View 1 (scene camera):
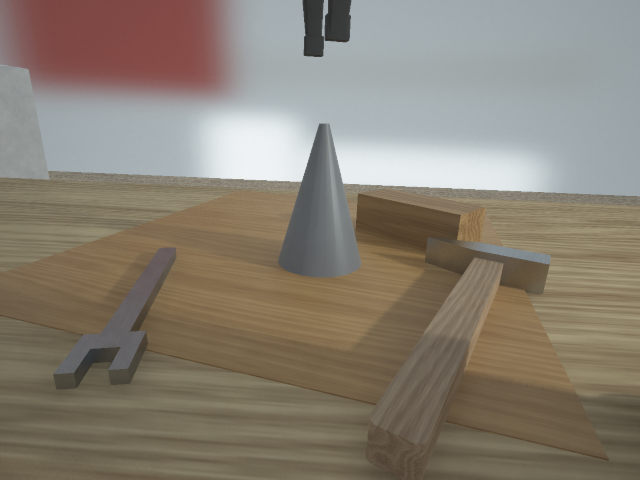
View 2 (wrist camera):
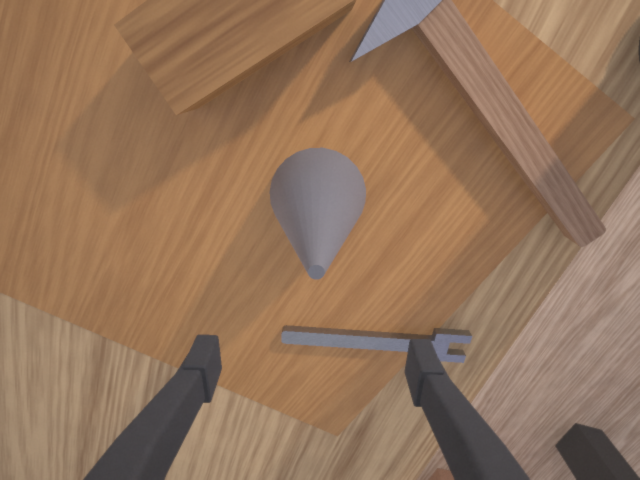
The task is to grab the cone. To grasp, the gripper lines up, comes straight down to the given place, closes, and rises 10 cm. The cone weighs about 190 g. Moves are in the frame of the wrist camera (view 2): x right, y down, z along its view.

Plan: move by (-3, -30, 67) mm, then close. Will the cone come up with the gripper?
Yes

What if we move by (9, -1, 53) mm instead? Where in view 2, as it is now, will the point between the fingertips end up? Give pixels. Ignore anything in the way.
(334, 319)

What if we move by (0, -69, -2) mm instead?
(313, 161)
